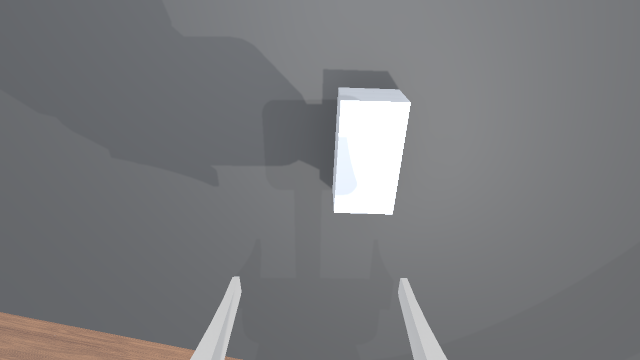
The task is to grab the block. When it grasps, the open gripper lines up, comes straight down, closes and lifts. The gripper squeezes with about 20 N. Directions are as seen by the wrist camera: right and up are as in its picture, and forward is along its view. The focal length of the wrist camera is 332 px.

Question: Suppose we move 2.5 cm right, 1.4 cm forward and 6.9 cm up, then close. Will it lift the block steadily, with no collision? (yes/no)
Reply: yes
